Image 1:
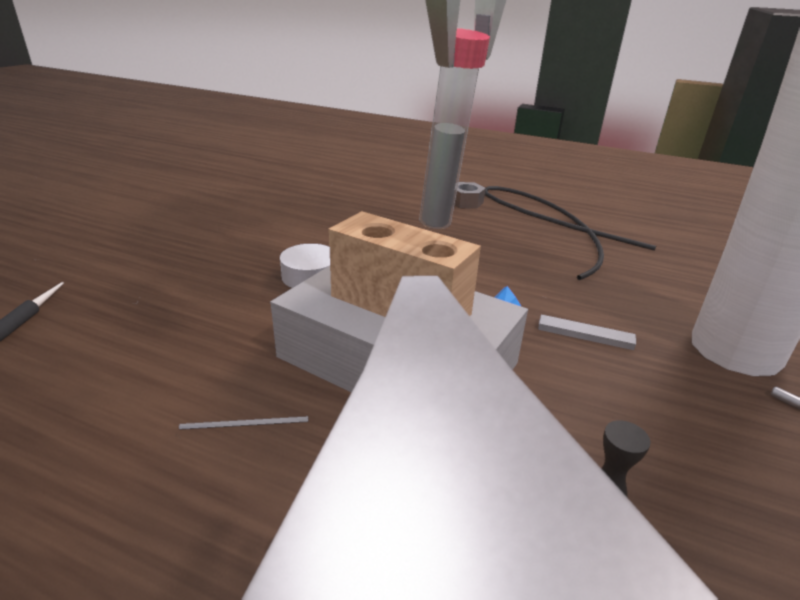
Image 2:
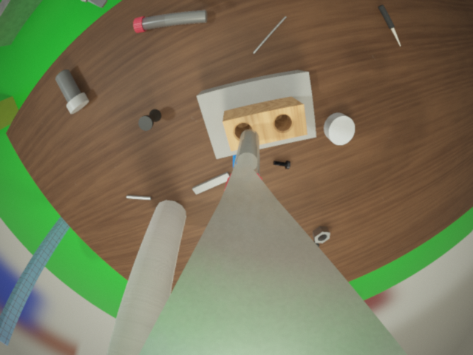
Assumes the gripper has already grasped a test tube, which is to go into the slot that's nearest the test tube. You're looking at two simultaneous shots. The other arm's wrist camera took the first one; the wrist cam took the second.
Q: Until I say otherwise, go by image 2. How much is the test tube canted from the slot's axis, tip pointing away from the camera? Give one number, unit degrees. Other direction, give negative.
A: +3

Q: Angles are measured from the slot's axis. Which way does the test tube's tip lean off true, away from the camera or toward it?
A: Away

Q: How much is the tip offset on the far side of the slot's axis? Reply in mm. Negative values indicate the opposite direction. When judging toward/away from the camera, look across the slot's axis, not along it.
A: +2.3
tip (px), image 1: (434, 222)
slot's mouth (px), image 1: (438, 248)
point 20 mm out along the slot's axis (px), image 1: (440, 219)
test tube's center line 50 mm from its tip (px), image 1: (447, 143)
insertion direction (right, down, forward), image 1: [-0.04, 0.85, 0.53]
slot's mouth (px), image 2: (243, 131)
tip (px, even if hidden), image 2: (249, 137)
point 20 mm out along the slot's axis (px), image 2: (244, 138)
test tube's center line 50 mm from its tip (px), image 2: (247, 157)
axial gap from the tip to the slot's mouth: 15.7 mm
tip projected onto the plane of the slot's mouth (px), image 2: (248, 132)
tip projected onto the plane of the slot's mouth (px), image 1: (433, 245)

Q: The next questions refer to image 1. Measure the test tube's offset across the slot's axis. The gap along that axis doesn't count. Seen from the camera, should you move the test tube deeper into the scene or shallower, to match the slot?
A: Shallower

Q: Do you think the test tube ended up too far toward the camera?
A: No
